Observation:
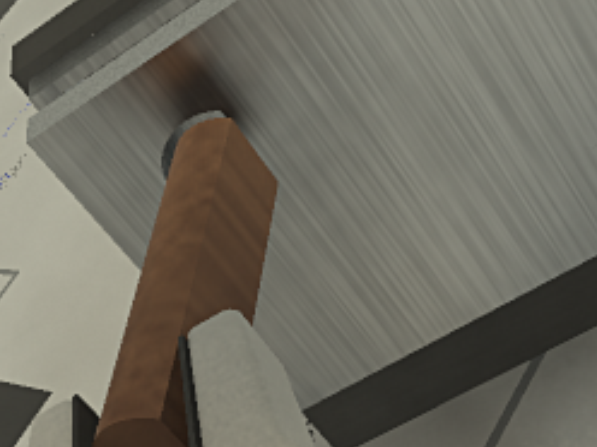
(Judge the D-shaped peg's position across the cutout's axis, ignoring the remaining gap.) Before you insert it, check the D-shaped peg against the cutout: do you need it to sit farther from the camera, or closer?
Farther

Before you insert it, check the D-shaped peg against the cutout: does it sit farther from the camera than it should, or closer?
Closer

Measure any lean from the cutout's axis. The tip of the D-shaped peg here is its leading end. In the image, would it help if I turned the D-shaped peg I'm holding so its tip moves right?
No

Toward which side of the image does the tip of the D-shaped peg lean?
Right

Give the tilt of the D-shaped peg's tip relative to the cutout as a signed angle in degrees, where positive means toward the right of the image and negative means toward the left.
+15°

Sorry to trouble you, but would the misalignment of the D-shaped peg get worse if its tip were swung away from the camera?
No

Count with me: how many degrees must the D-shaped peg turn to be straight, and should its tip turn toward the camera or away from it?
6 degrees, away from the camera.

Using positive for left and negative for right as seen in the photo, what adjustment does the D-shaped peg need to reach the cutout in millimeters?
+1.4 mm
